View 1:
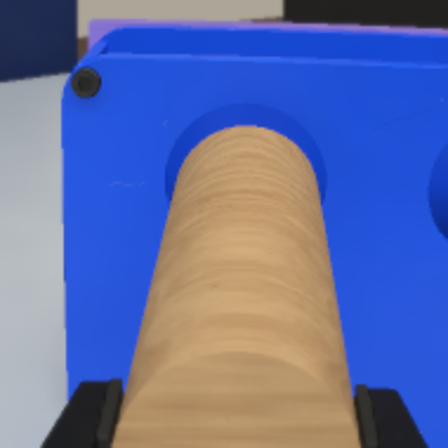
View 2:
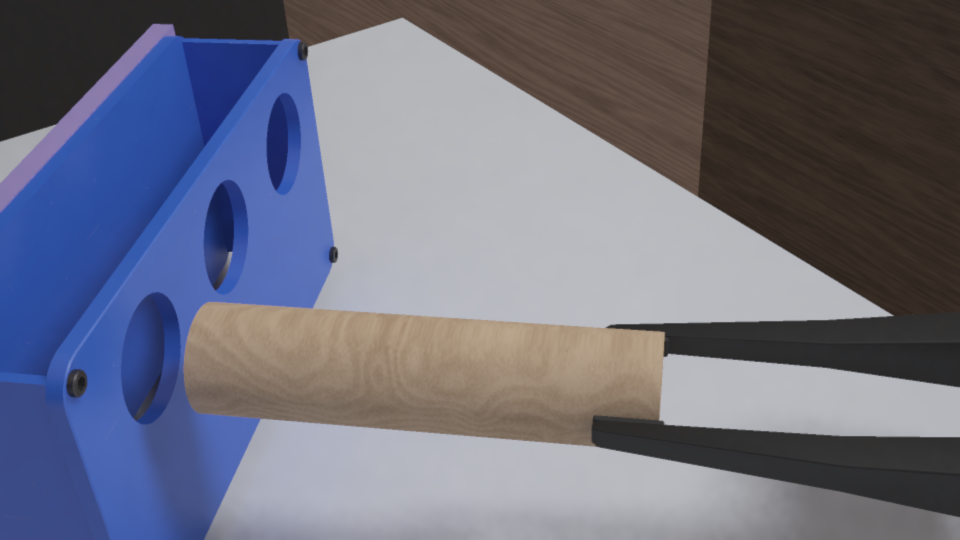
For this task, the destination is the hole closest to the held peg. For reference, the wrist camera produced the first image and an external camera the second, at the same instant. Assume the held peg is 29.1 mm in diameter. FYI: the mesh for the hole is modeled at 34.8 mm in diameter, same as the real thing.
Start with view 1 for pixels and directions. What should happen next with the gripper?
It's lined up and straight, so slide it straight in.
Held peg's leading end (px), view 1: (246, 195)
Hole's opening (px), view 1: (245, 182)
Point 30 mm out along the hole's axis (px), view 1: (243, 223)
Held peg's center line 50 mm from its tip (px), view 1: (243, 277)
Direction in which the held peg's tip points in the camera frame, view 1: [0.01, -0.32, 0.95]
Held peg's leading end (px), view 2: (207, 357)
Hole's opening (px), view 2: (152, 358)
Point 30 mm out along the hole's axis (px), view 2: (261, 366)
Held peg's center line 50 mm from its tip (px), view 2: (394, 371)
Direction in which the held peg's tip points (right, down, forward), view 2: [-0.98, -0.06, 0.17]
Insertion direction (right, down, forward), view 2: [-0.98, -0.06, 0.17]
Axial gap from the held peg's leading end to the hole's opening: 15.3 mm
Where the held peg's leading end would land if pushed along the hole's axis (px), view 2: (152, 353)
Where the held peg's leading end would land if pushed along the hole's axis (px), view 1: (247, 176)
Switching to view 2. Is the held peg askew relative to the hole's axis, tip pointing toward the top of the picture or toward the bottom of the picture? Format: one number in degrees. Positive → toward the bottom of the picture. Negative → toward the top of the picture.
0
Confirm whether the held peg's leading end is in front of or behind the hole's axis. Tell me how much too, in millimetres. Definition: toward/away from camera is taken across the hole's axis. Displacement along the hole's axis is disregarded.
In front, 0.6 mm
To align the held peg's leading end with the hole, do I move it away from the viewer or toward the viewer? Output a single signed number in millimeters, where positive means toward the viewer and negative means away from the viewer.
-0.6
